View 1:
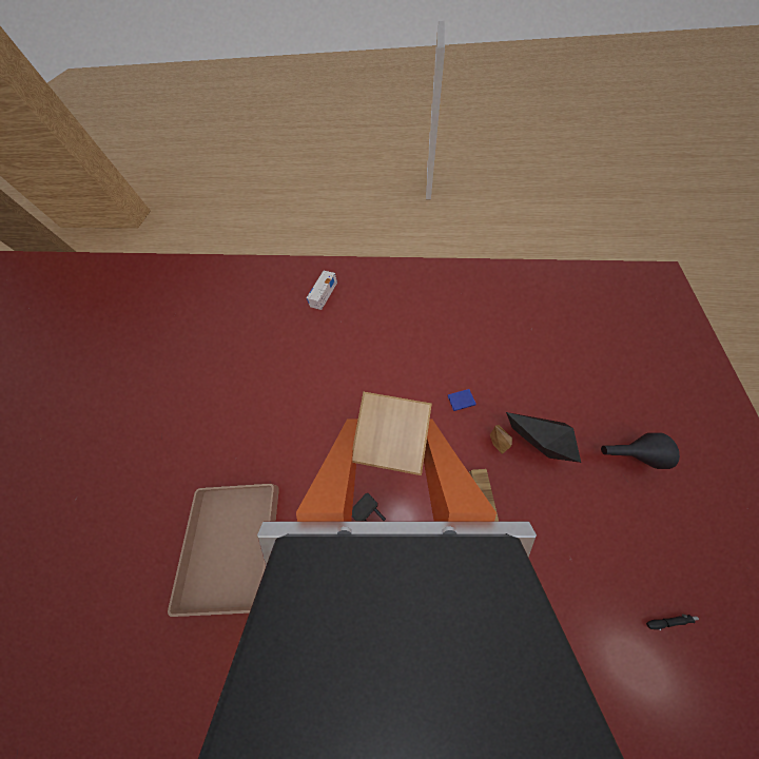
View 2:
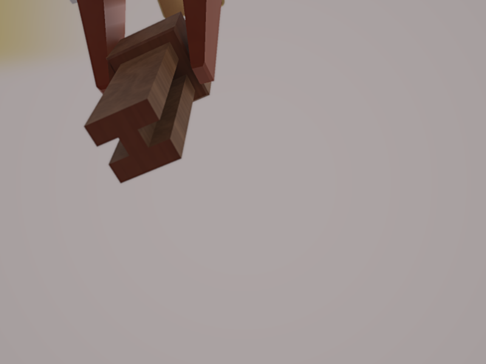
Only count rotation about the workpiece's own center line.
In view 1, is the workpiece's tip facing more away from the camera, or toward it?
away
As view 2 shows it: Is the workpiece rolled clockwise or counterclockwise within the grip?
counterclockwise
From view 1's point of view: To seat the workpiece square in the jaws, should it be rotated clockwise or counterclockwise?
counterclockwise
